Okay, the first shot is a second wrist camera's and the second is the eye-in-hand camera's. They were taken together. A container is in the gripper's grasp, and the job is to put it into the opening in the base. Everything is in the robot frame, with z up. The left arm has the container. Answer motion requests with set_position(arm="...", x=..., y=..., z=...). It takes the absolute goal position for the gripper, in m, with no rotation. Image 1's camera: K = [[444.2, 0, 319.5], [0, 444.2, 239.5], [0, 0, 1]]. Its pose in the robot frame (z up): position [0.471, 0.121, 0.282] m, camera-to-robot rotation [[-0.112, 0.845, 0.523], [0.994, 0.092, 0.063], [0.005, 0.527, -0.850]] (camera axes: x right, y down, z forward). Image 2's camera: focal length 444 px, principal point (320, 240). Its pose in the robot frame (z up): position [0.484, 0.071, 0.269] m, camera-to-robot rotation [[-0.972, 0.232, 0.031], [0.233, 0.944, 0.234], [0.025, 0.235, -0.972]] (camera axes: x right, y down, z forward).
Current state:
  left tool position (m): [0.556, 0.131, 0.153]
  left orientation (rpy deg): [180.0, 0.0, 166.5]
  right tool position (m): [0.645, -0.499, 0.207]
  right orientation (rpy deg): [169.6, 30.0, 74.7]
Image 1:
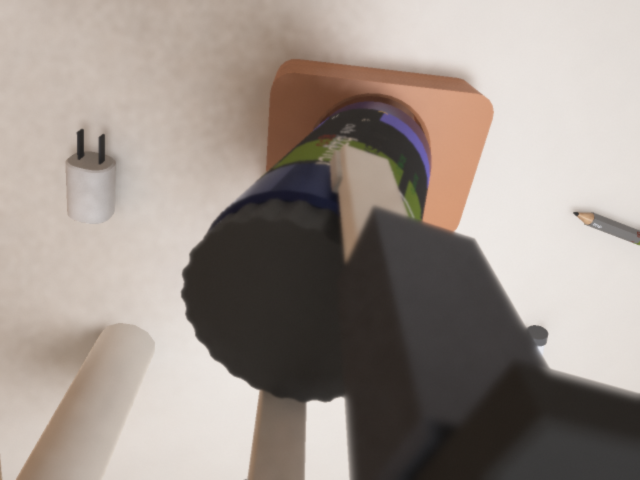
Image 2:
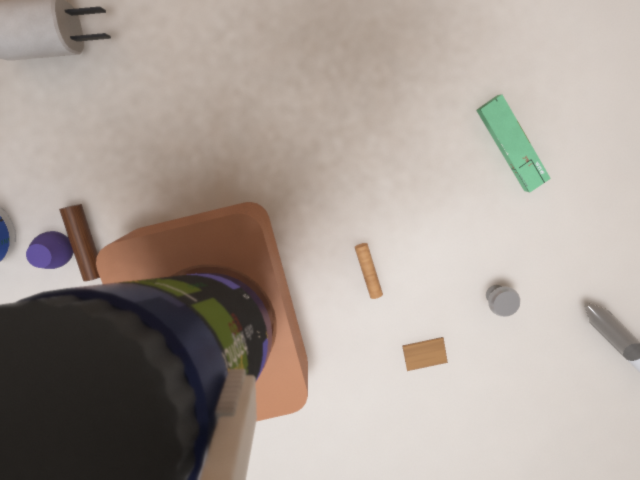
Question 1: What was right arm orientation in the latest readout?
[169.6, 30.0, 74.7]

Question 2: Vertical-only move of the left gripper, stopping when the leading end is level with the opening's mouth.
set_position(arm="left", x=0.556, y=0.131, z=0.138)

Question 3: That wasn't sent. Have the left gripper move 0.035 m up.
set_position(arm="left", x=0.556, y=0.131, z=0.188)
